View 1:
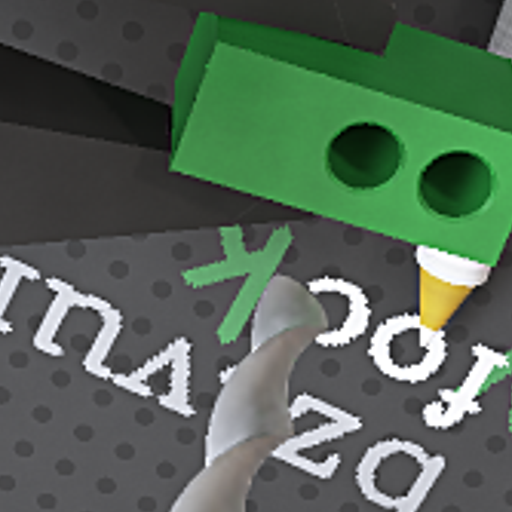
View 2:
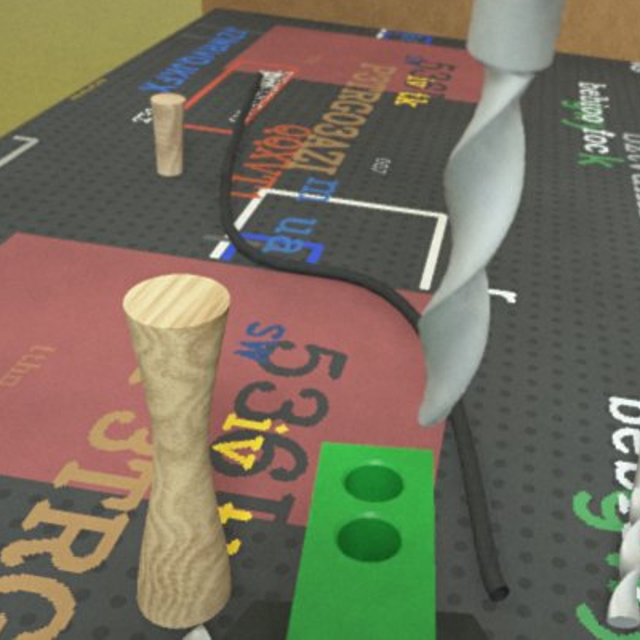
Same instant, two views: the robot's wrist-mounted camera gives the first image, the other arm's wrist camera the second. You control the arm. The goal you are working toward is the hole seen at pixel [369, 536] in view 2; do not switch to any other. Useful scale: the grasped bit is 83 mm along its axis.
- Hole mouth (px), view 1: (365, 158)
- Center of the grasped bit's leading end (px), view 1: (298, 301)
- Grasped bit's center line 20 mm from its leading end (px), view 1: (261, 400)
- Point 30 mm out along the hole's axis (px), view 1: (388, 282)
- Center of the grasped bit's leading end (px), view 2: (437, 405)
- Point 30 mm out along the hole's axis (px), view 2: (385, 347)
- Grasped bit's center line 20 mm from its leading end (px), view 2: (463, 275)
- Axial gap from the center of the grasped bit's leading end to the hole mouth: 26.9 mm
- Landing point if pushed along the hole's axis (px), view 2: (418, 579)
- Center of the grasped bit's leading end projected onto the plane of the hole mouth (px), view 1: (289, 188)

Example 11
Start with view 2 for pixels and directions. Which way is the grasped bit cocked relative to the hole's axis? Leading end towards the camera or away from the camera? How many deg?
13 degrees away

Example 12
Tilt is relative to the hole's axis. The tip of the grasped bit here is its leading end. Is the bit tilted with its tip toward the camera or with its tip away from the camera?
It's tilted 13° with its tip away from the camera.

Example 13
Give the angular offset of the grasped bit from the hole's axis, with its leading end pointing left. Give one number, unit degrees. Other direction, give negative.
3

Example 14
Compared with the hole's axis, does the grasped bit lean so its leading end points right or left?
Left

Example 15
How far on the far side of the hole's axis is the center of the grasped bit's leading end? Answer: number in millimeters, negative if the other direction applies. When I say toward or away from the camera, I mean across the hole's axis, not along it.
-7.2

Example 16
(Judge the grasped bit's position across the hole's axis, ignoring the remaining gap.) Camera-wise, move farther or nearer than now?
Farther

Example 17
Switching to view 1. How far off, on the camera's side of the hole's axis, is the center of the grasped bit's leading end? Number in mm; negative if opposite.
-2.7

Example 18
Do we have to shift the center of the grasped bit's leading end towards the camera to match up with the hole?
Yes

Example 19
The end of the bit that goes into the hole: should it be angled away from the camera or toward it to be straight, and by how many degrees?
Toward the camera, 3°

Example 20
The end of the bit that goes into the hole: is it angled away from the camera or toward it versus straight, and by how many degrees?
Away from the camera, 3°
